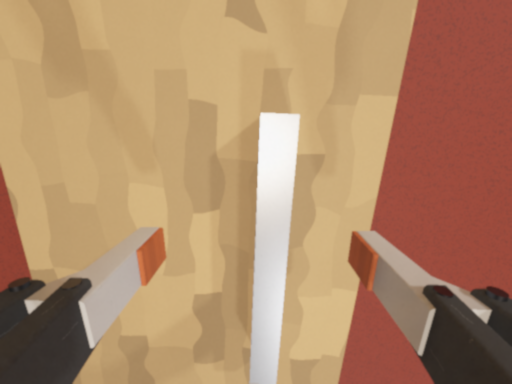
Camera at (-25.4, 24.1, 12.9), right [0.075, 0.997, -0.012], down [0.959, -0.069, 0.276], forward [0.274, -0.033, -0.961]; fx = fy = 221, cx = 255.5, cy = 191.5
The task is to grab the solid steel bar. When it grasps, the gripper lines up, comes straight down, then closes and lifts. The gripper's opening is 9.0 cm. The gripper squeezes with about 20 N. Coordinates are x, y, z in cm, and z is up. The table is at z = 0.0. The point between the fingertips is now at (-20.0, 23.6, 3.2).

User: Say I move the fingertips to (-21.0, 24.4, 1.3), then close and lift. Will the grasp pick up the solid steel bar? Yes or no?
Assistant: Yes

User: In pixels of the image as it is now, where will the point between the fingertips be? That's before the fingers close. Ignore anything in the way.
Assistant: (269, 209)
